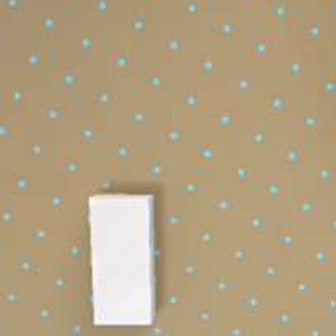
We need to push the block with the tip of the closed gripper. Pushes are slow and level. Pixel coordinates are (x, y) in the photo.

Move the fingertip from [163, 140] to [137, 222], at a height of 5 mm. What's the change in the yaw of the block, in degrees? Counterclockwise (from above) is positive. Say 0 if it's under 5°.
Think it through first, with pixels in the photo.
In the photo, it goes mostly down.
The center of mass is at [124, 259].
The push's line passes through the center of mass.
Pushing down, through the center of mass, slides it with almost no turn.
Answer: 0
